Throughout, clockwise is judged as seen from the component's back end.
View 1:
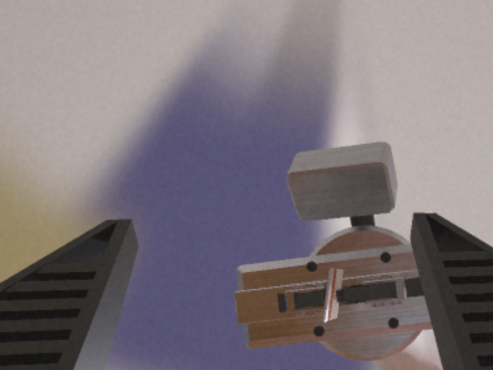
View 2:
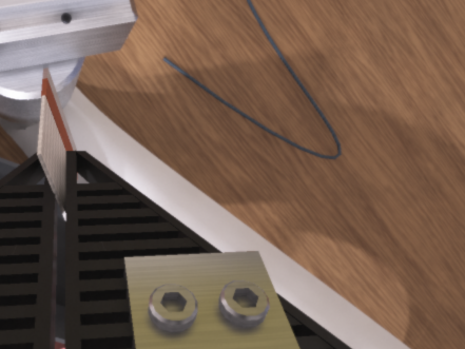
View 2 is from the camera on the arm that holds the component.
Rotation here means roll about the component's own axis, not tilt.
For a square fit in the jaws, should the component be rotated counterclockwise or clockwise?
clockwise
